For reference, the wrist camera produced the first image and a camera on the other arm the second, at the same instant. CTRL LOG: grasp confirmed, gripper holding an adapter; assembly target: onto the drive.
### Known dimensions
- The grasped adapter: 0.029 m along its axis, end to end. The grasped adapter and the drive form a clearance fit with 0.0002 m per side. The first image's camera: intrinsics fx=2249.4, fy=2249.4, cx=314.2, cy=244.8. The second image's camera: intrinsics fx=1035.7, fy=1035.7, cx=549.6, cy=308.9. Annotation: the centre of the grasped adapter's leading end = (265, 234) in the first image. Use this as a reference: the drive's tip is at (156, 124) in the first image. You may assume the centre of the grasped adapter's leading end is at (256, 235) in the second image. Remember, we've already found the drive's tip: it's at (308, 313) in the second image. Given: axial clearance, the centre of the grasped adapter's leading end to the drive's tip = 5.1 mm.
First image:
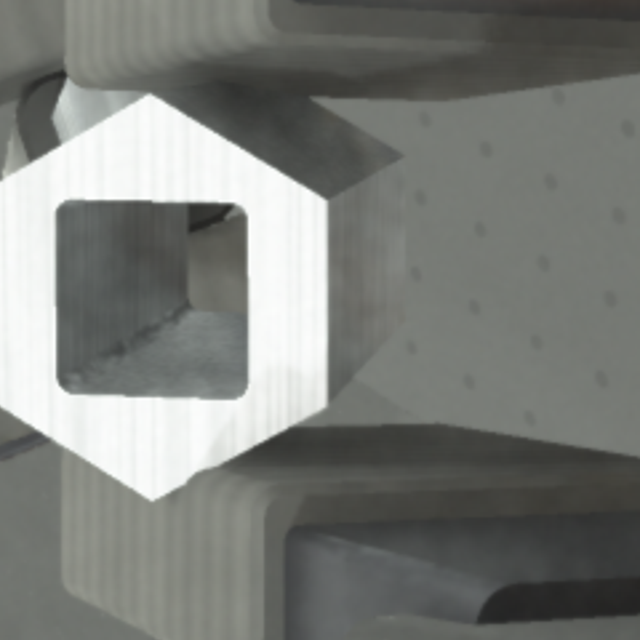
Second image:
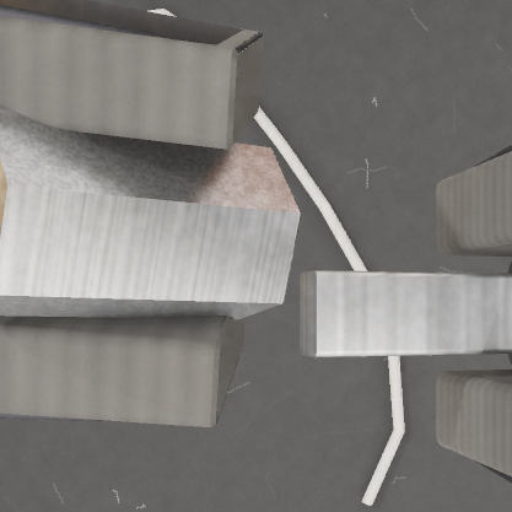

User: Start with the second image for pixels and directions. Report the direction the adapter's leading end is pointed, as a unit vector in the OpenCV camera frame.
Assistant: [0.72, 0.02, 0.69]
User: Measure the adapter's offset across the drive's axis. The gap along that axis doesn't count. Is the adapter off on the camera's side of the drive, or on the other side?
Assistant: the other side
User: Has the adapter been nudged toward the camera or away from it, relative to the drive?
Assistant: Away from it
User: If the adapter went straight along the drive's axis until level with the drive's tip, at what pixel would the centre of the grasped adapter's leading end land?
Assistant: (302, 236)
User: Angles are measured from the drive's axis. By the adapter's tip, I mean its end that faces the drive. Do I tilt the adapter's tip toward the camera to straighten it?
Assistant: Yes.
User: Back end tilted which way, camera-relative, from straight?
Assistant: Toward the camera.
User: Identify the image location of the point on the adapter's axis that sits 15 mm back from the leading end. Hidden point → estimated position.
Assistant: (124, 225)
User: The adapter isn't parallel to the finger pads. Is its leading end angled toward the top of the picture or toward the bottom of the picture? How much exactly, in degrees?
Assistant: Down, 7°
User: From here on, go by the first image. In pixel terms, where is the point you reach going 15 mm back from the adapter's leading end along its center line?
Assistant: (213, 264)
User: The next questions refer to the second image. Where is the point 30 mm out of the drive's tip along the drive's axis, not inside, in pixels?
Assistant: (8, 314)
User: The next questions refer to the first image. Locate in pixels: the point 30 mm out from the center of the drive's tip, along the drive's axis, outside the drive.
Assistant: (202, 82)
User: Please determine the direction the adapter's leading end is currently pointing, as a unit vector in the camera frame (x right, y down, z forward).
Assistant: [0.17, -0.11, 0.98]
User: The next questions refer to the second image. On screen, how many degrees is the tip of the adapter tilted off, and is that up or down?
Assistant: 2°, down
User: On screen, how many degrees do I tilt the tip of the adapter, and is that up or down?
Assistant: 2°, up
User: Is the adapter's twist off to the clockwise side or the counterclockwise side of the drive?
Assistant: clockwise
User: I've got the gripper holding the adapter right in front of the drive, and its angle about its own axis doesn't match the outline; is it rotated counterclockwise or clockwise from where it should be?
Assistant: It's rotated 19° clockwise from where it should be.
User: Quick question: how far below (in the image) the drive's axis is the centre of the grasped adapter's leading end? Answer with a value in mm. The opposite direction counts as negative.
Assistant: -9
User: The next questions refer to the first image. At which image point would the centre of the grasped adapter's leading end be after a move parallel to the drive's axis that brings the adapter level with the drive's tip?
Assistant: (255, 236)
